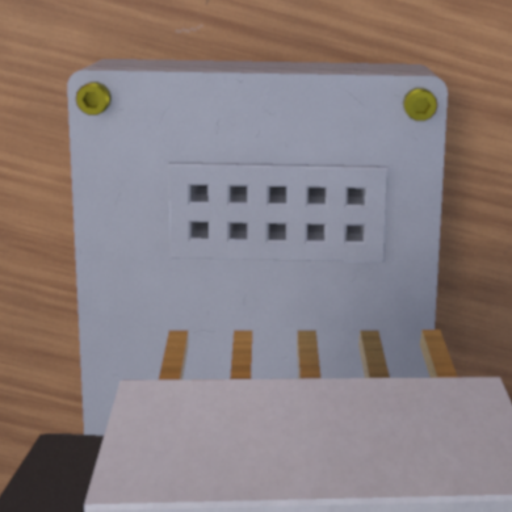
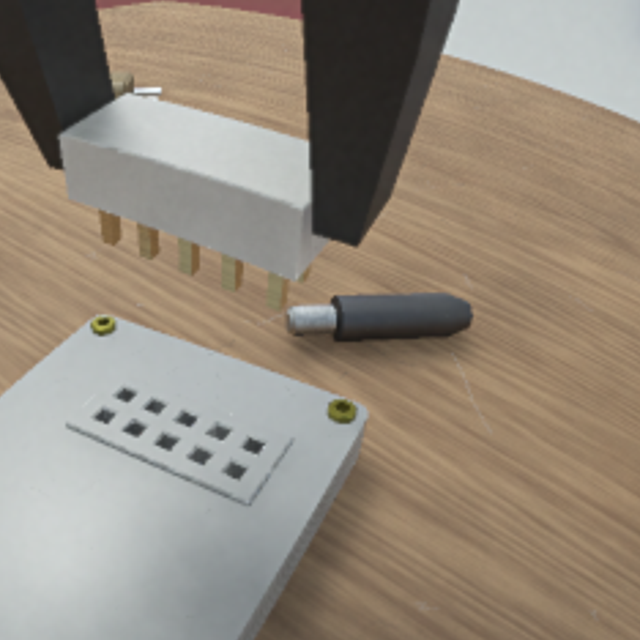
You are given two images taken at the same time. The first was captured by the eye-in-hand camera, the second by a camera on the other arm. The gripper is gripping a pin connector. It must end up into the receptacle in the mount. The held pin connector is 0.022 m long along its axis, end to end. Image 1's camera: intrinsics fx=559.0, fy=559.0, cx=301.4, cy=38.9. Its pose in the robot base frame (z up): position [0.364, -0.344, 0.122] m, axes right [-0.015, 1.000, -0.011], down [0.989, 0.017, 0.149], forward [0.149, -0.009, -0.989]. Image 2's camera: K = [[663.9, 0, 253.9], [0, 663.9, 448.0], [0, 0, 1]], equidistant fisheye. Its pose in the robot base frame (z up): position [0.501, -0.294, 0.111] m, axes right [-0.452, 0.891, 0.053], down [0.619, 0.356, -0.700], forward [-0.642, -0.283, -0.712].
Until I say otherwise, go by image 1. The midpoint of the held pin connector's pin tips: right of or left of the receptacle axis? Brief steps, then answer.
Leading end at (304, 362), receptacle at (277, 214)
Gap along the axis ≈ 42.3 mm
Pushed straight in, it lands at (305, 212)
Its miss has a component of 28.3 px right
Scale that way ≈ 4.9 px/mm
Offset = 28.3 / 4.9 = 5.8 mm
Answer: Right
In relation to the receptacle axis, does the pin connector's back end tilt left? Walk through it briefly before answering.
Leading end at (304, 362)
10 mm back along its center line: (310, 437)
If it were straight, that would be at (303, 427)
The difference has a component of 6.9 px right
At about 8.95 px/mm, that's 6.9 / 8.95 = 0.8 mm
Its back end leans asin(0.8 / 10) = 5° that way, so its leading end points left
Answer: No
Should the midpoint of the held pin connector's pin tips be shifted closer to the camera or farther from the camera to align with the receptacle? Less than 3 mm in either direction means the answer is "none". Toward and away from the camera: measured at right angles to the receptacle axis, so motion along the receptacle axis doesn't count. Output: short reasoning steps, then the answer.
Image 1: leading end at (304, 362), receptacle at (277, 214)
Image 2: leading end at (202, 256), receptacle at (177, 429)
Let g be the gap along the axis, d the offset away from image 1's camera, and s the offset to the right in image 1
s ≈ 5.8 mm
In image 1 it looks 17.7 mm out along the axis: 0.44 g + 0.9 d - 0.05 s = 17.7
In image 2 it looks 28.6 mm out along the axis: 0.72 g - 0.56 d - 0.41 s = 28.6
Solving: g = 42.4 mm, d = -0.8 mm
Answer: none
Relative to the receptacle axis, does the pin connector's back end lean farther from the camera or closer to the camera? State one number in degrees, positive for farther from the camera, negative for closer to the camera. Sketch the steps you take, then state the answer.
Leading end at (304, 362)
10 mm back along its center line: (310, 437)
If it were straight, that would be at (303, 427)
The difference has a component of 11.4 px farther from the camera
At about 7.91 px/mm, that's 11.4 / 7.91 = 1.4 mm
Its back end leans asin(1.4 / 10) = 8° that way, so its leading end points closer to the camera
Answer: 8
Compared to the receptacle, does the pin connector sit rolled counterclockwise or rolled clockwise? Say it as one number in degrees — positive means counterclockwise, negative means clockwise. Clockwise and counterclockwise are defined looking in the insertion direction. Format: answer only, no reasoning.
-2
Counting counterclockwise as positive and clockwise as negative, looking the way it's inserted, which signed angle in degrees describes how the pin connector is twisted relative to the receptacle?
-2°
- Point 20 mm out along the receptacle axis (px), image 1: (271, 268)
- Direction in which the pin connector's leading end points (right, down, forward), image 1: [-0.06, -0.29, 0.95]
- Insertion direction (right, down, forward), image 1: [0.01, -0.15, 0.99]
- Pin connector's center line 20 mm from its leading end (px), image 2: (202, 153)
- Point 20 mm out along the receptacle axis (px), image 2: (174, 353)
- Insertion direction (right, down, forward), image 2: [-0.05, 0.70, 0.71]
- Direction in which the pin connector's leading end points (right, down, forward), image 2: [-0.05, 0.57, 0.82]
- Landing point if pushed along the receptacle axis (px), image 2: (202, 437)
